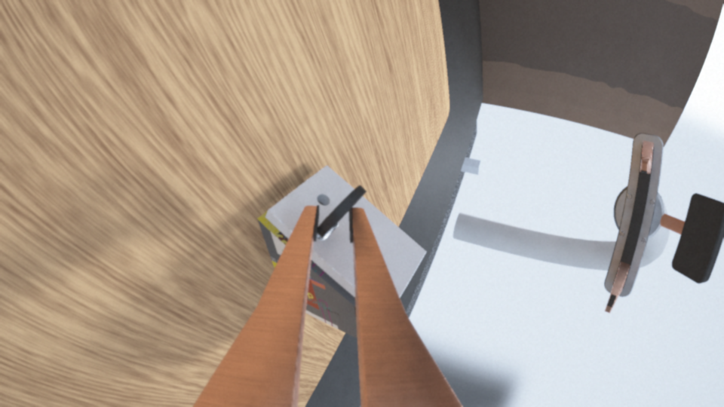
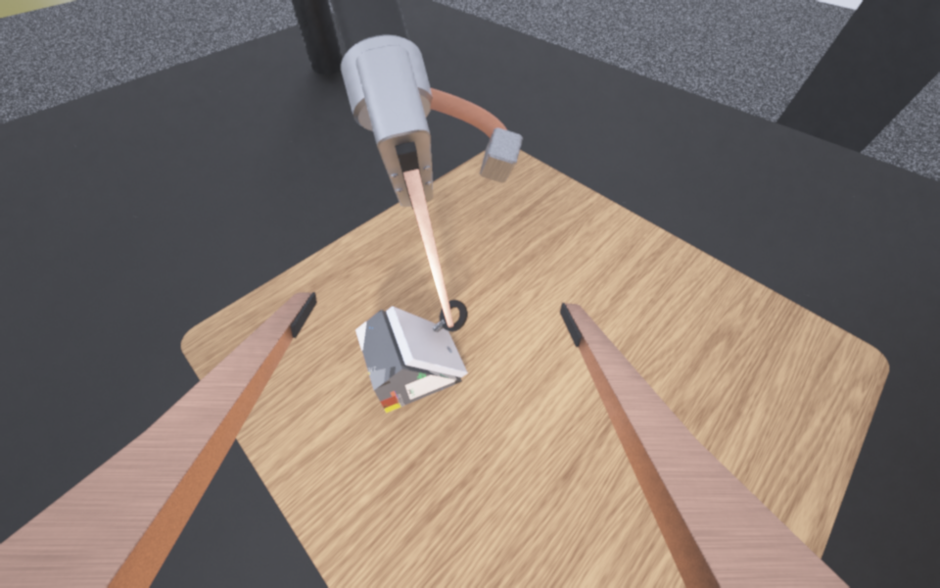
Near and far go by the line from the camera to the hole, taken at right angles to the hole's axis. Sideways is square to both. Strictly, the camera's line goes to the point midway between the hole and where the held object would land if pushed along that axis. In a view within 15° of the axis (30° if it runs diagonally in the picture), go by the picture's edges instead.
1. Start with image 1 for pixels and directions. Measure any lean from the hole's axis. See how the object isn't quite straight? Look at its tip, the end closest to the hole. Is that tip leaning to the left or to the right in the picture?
Left

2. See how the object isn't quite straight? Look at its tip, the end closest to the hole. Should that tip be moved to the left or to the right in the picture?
Right

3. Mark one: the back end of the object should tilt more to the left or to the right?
left

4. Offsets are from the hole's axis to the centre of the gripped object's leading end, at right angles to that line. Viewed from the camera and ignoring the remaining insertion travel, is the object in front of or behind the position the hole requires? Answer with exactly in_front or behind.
in_front

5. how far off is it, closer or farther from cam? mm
closer, 17 mm
